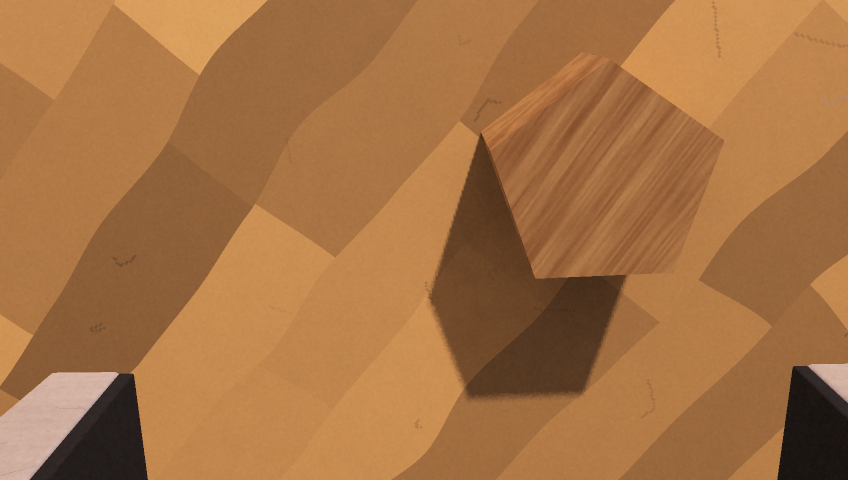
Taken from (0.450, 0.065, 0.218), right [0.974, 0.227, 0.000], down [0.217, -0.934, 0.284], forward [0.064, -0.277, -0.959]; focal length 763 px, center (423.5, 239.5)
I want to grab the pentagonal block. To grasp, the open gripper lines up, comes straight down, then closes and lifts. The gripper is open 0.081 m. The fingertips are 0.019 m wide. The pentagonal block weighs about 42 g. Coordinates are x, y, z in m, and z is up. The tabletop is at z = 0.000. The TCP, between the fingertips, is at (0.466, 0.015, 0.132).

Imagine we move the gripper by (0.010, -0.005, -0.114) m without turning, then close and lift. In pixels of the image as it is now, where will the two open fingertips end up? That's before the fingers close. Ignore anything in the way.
(323, 241) and (620, 237)

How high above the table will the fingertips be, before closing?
0.018 m

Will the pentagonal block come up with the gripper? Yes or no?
No

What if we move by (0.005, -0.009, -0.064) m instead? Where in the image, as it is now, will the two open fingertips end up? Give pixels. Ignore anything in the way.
(271, 318) and (654, 313)

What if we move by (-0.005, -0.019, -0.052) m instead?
(201, 376) and (608, 371)
